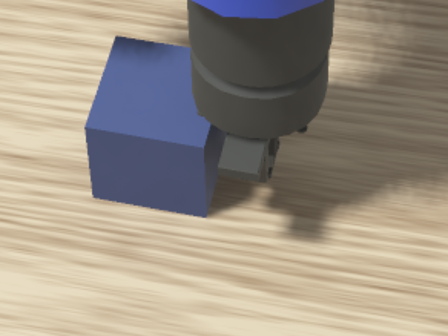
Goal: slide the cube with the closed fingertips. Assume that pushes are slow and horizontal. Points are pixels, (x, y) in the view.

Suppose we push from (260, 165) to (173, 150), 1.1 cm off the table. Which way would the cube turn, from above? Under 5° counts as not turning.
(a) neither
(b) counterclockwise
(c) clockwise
a
